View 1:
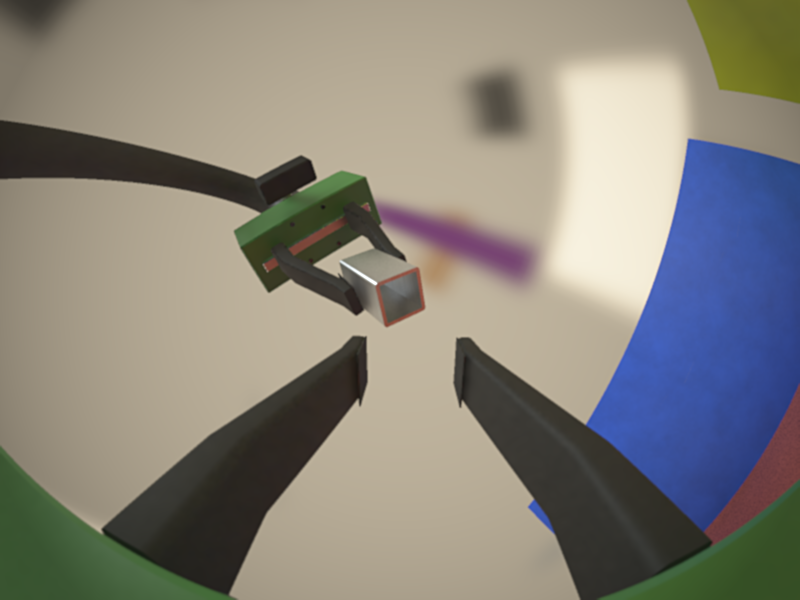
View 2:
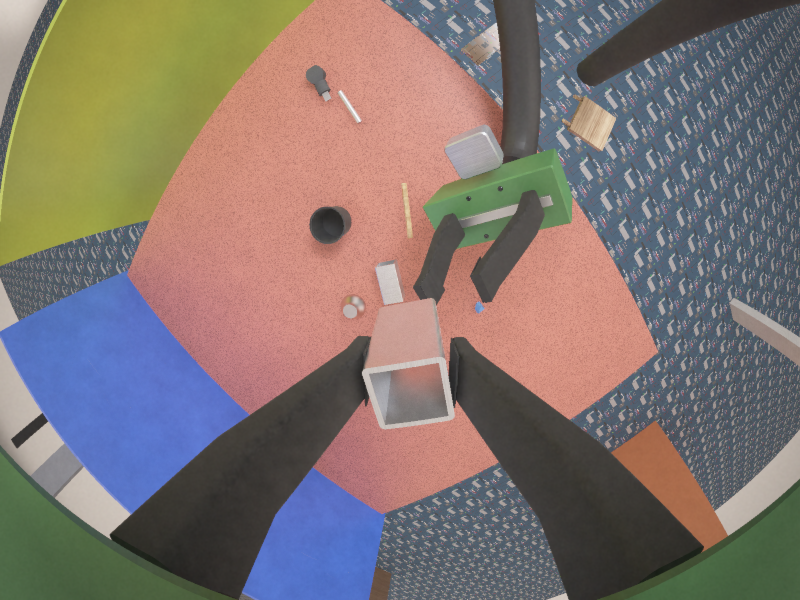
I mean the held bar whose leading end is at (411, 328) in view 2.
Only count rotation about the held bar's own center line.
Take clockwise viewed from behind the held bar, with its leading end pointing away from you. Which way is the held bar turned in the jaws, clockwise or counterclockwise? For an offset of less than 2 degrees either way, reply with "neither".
counterclockwise
